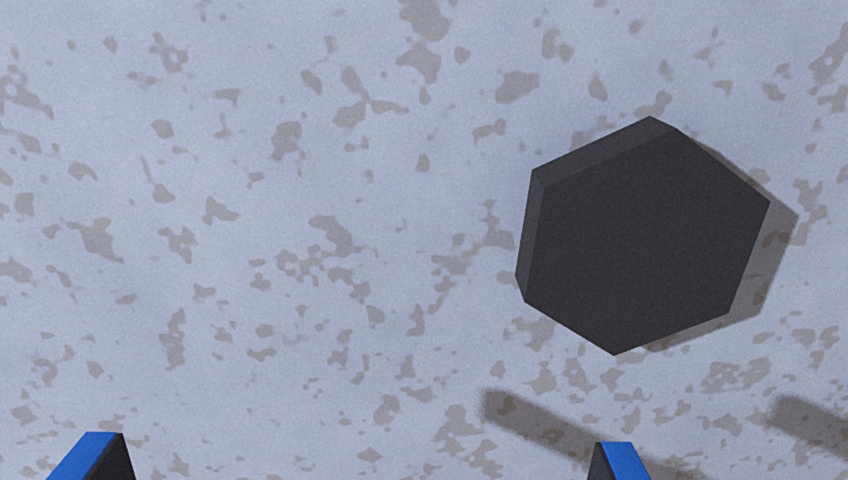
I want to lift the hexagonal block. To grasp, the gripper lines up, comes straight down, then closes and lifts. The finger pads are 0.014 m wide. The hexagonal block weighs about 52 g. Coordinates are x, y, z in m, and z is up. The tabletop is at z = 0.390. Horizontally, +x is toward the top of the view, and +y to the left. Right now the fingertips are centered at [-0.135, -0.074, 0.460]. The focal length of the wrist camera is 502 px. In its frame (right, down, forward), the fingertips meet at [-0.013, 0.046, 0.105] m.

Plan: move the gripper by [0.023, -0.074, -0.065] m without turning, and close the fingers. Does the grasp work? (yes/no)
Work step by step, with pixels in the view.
Open fingertips: [466, 229] and [775, 238]
Their height above the table: 0.005 m
Way in: clear.
The fingers overlap it by 0.011 m from their tips.
Width at the pads: 0.063 m
Once gripped, the pads press on it head-on.
Weight: about 52 g
Center of mass: [630, 241], 0.002 m horizontally from the middle of where it's gripped
The pads can hold that.
Answer: yes

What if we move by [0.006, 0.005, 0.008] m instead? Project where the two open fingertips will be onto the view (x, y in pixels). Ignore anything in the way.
[73, 467] and [578, 476]
